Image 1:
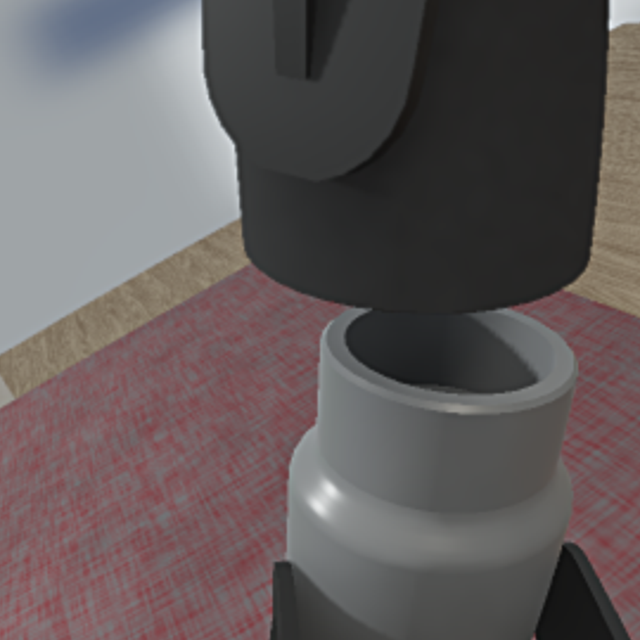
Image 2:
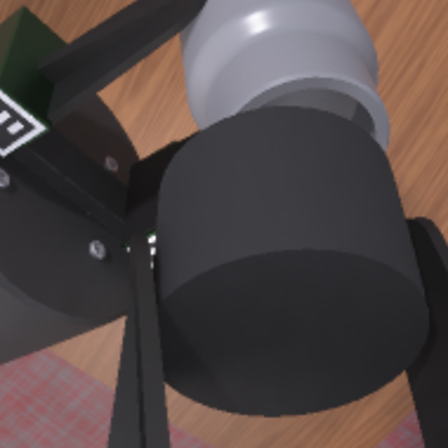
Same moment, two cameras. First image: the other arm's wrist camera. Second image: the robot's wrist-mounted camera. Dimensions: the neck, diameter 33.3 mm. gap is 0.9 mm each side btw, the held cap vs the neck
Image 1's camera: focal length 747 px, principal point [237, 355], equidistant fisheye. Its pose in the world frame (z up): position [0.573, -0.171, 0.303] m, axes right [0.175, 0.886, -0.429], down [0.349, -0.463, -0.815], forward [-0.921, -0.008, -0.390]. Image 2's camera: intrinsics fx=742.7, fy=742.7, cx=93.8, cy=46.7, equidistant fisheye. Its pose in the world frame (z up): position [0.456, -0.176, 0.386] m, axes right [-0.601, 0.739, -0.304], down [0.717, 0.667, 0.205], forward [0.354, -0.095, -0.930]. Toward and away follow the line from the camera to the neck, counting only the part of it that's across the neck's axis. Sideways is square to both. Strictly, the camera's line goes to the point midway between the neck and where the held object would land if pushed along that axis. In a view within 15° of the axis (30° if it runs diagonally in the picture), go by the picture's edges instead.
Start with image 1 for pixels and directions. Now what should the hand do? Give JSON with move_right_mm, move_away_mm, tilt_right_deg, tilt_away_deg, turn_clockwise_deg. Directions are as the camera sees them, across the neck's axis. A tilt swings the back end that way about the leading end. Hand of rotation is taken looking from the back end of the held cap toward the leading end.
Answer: {"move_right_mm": 5.2, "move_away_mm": 6.3, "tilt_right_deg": 3, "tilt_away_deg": 5, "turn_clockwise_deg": 0}
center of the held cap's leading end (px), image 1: [417, 235]
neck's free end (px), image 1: [451, 342]
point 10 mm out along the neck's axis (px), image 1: [459, 267]
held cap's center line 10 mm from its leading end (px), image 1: [418, 148]
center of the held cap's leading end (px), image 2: [277, 201]
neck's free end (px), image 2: [304, 149]
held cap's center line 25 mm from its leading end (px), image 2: [287, 322]
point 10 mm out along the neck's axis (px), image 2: [315, 186]
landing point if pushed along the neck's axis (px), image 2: [263, 142]
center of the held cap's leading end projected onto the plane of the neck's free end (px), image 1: [406, 359]
